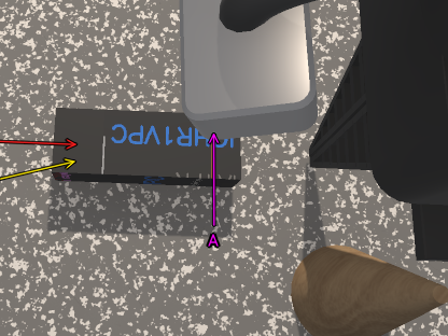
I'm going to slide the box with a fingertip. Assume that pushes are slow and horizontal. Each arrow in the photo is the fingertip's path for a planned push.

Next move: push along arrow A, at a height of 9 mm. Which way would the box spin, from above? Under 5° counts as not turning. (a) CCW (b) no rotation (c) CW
a

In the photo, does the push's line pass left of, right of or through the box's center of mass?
Right of it

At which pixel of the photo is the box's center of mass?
[146, 148]

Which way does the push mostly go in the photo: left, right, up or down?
up

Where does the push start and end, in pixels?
From [214, 225] to [213, 134]
